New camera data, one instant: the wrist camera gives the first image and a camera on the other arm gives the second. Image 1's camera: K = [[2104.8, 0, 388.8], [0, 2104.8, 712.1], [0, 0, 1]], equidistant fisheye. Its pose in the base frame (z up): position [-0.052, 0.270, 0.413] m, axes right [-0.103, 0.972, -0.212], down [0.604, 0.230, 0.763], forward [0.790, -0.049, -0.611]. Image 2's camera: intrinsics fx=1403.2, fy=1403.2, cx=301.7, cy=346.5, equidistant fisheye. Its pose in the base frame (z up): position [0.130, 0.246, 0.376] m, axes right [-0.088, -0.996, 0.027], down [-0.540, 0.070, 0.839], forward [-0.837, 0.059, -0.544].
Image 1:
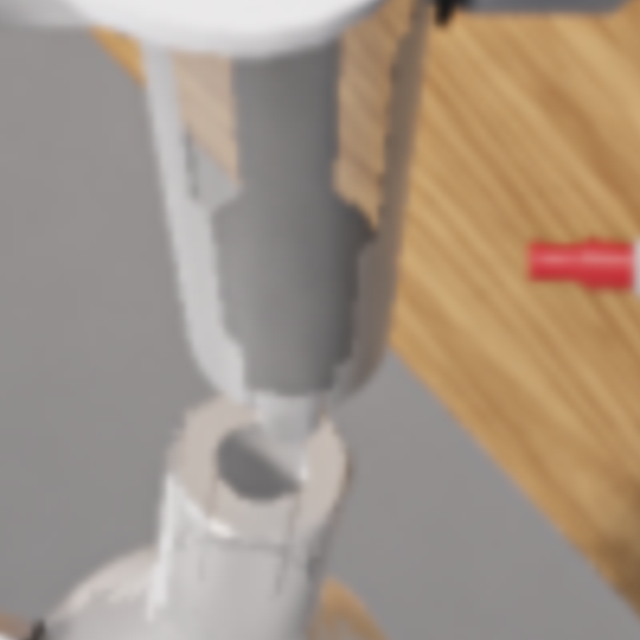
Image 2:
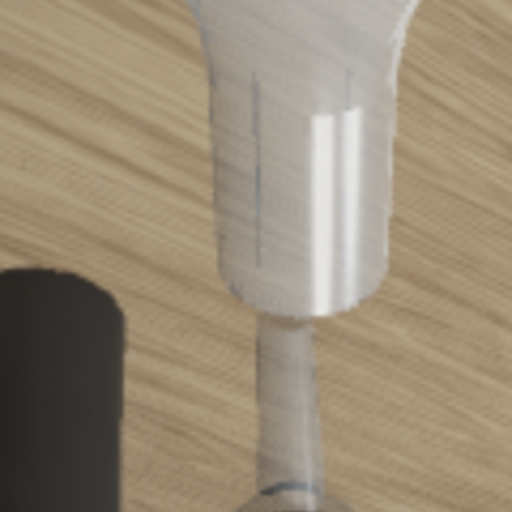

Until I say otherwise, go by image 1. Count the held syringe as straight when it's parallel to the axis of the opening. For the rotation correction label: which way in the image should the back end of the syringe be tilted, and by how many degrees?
Right, 4°

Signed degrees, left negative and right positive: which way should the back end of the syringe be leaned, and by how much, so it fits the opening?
+4°

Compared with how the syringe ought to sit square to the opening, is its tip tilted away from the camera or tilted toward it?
Away from the camera

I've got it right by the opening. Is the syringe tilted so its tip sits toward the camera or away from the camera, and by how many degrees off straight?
Tip away from the camera, 18°

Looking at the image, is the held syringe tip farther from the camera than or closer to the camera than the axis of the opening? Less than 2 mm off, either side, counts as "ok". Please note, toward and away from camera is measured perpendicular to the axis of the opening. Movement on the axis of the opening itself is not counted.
ok
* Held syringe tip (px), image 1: [292, 413]
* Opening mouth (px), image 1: [261, 461]
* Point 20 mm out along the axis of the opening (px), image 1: [293, 286]
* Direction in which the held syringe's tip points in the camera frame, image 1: [-0.04, 0.14, 0.99]
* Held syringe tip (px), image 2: [283, 318]
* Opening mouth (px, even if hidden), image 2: [302, 262]
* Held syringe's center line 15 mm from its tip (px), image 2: [291, 485]
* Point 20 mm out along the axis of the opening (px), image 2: [302, 443]
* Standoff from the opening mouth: 6 mm
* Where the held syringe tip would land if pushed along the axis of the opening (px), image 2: [282, 258]
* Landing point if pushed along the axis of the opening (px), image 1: [282, 462]

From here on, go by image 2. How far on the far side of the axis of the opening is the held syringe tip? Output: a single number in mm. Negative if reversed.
0

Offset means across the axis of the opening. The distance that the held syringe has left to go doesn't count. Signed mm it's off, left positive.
1 mm

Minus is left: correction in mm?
1 mm

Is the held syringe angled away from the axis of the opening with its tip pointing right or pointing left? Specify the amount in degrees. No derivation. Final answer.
Left, 2 degrees

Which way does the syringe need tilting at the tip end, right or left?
Right
